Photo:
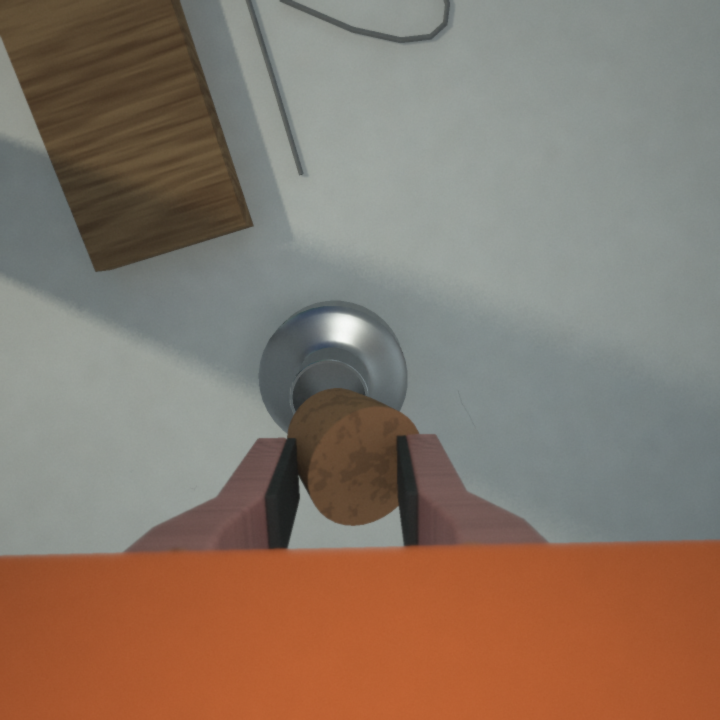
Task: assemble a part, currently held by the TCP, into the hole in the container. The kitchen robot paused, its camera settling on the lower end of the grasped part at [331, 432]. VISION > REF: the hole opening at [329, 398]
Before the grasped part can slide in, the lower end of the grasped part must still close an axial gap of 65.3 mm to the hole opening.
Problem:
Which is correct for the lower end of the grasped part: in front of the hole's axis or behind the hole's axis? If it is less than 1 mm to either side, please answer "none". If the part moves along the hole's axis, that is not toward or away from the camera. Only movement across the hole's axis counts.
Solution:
In front
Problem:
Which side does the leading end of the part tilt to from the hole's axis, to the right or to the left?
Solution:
Left
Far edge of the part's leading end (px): [324, 475]
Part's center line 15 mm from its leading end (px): [354, 454]
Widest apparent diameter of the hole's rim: 73 px
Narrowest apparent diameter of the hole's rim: 69 px
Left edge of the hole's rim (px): [293, 391]
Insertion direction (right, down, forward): [0.01, -0.23, 0.97]
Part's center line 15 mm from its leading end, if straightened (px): [327, 454]
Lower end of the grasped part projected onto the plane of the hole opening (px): [341, 372]
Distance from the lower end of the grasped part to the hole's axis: 12.0 mm
